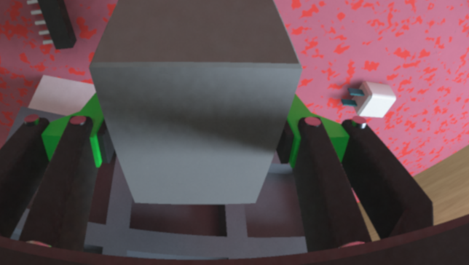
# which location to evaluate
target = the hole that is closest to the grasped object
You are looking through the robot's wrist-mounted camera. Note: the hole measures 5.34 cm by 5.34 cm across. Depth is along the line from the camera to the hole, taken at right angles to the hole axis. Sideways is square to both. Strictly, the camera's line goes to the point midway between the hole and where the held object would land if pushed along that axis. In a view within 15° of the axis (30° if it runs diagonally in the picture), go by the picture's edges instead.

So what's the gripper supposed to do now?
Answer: Swing the grasped object's tail end 14° right and 5° to the far side, pivoting on its leading end. Shift the grasped object 5.2 mm to the far side. Then slide it straight in.
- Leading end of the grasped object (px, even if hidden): (195, 155)
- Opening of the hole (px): (180, 190)
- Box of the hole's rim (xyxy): [129, 145, 227, 236]
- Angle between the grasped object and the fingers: 71°
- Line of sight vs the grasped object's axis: 33°
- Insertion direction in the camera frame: [-0.27, 0.69, 0.67]
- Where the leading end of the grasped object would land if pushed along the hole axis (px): (175, 196)
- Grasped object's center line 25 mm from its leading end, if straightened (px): (212, 120)
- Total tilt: 15°
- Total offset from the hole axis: 5.3 mm
